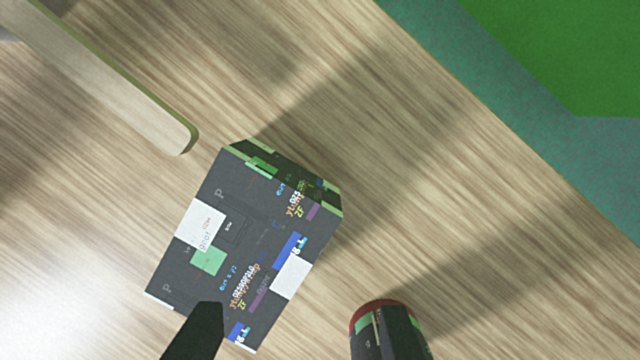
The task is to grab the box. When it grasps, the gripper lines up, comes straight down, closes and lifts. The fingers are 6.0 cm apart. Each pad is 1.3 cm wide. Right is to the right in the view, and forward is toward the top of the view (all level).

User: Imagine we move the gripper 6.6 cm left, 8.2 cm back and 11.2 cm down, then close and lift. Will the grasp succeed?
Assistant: No

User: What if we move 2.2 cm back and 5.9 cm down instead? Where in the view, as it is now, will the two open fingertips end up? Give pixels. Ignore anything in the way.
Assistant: (258, 290) and (362, 292)

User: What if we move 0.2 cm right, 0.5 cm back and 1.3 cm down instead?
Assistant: (238, 311) and (378, 314)

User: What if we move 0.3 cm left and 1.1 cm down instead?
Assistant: (225, 304) and (369, 307)

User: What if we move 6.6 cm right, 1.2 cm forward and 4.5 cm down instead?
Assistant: (379, 245) and (498, 247)
